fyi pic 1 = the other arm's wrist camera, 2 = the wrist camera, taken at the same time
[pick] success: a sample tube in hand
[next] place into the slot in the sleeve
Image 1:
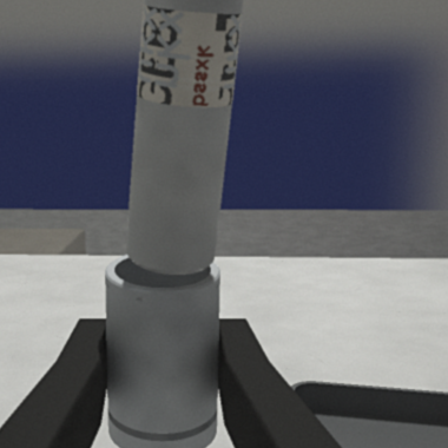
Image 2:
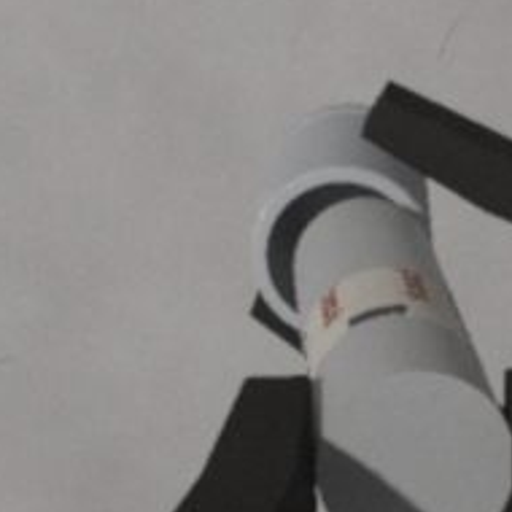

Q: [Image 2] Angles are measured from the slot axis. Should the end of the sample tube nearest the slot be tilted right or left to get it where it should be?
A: right
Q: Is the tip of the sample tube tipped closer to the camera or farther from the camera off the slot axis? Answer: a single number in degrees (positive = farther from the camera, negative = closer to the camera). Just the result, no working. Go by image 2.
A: +3
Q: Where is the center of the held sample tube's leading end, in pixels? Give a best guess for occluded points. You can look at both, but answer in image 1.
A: (169, 257)
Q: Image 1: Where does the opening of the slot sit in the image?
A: (162, 268)
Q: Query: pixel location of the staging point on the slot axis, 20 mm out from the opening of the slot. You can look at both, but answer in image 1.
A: (162, 171)
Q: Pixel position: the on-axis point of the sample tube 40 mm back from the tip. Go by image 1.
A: (188, 51)
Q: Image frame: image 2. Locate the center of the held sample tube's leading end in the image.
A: (363, 264)
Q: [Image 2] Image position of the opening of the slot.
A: (342, 255)
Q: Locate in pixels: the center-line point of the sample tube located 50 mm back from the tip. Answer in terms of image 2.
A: (401, 410)
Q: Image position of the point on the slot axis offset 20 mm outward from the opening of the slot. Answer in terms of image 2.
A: (338, 311)
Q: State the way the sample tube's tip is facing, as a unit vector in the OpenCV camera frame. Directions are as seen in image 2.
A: [-0.08, -0.16, 0.98]
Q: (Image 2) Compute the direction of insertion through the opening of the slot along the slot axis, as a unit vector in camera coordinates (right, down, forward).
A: [0.01, -0.20, 0.98]
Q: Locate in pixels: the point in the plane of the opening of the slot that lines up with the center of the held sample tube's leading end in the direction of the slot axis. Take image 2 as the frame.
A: (363, 255)
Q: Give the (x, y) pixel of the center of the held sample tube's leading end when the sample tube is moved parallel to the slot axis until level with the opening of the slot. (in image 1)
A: (169, 273)
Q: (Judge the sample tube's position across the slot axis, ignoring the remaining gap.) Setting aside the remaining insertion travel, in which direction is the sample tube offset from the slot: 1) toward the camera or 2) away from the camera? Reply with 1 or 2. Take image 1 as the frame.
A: 1
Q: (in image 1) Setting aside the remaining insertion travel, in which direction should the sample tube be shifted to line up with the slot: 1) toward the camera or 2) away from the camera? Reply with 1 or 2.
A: 2
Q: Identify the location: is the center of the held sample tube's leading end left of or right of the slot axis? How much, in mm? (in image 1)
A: Right, 1 mm
